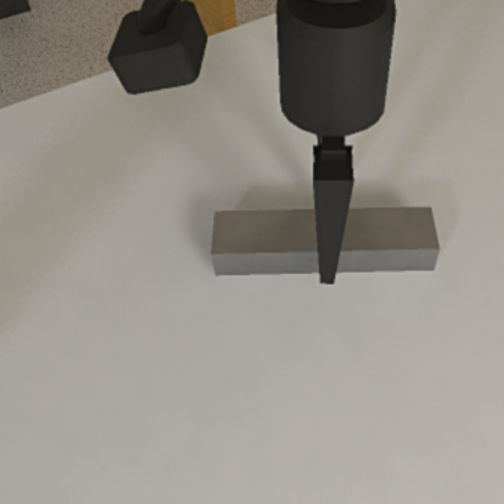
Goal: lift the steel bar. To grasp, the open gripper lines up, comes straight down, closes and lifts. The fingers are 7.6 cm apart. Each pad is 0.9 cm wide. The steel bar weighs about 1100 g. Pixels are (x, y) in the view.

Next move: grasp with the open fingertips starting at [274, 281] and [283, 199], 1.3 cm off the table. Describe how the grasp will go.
It swings in the fingers, since they grip too far from its center of mass.
